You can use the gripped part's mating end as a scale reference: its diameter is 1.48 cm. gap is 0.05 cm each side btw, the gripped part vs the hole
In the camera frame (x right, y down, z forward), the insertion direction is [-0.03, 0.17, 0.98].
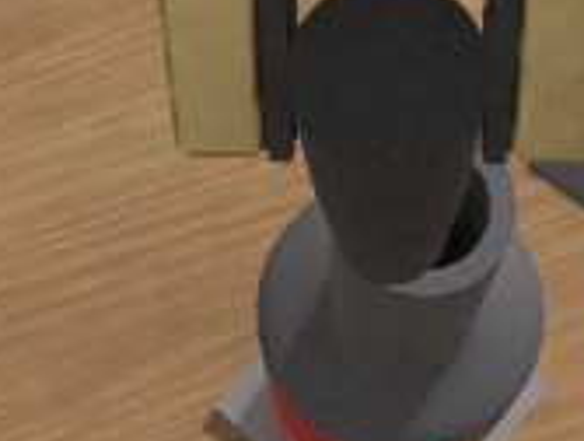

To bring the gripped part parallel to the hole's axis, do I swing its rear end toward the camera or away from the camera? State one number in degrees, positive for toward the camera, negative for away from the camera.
-1
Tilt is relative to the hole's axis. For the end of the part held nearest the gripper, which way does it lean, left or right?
left
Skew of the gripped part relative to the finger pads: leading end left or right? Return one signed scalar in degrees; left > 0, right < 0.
0
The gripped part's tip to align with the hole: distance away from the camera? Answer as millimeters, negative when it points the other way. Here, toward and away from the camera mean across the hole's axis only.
7.5
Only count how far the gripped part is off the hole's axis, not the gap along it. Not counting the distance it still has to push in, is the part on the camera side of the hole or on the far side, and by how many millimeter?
On the camera side, 7.5 mm.
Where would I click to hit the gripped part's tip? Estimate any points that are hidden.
(391, 233)
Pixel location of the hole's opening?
(424, 205)
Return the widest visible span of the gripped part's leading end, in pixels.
108 px
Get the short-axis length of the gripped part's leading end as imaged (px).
103 px
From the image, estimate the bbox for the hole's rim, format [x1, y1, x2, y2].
[357, 142, 491, 269]
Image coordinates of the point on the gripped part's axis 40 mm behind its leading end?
(388, 80)
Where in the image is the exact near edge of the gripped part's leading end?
(381, 285)
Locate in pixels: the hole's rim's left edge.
(358, 192)
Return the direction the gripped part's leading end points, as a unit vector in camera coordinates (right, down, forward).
[0.02, 0.16, 0.99]
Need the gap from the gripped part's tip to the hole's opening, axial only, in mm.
10.5 mm
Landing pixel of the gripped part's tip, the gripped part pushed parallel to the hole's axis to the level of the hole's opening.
(386, 261)
